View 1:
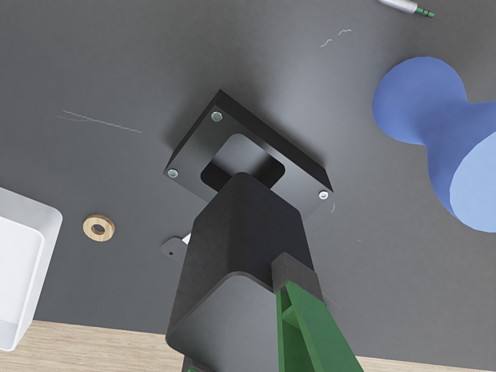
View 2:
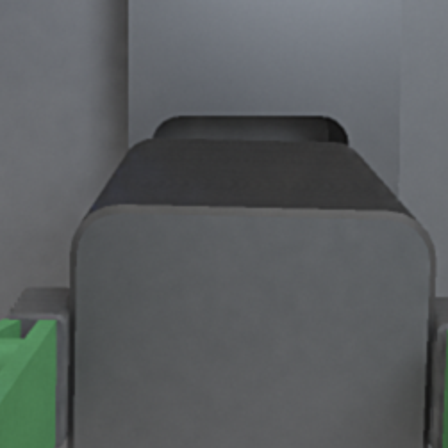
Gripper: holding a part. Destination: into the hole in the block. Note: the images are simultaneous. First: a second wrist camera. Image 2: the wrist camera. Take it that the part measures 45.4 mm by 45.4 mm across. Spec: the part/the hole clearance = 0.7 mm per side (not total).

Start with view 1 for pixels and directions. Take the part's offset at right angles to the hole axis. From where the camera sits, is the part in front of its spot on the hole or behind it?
in front

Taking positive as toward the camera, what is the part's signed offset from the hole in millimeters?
+4.7 mm

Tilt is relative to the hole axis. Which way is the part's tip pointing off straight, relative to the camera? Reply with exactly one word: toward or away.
away

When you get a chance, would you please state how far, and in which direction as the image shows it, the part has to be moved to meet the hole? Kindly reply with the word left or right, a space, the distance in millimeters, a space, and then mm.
left 4.1 mm

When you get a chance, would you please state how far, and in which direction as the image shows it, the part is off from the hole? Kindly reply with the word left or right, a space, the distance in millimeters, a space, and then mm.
right 4.1 mm
